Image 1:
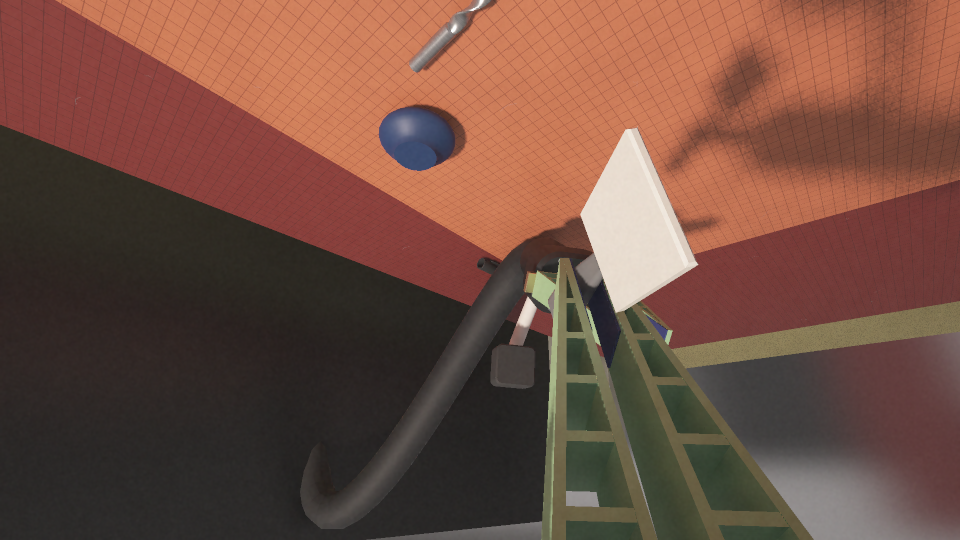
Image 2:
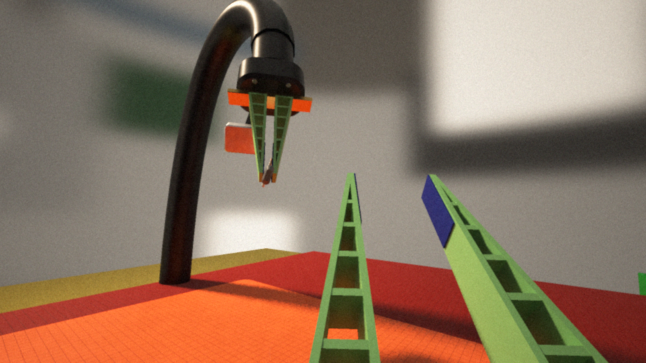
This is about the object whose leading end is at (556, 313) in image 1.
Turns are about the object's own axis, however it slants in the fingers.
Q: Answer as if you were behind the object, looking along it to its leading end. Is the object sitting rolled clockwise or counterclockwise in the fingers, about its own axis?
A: counterclockwise
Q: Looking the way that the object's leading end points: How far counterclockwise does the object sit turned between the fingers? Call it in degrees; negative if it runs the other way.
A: 16
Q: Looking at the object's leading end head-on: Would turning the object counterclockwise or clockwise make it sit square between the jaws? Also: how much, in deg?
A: counterclockwise, 16°
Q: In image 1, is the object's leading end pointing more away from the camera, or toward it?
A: away
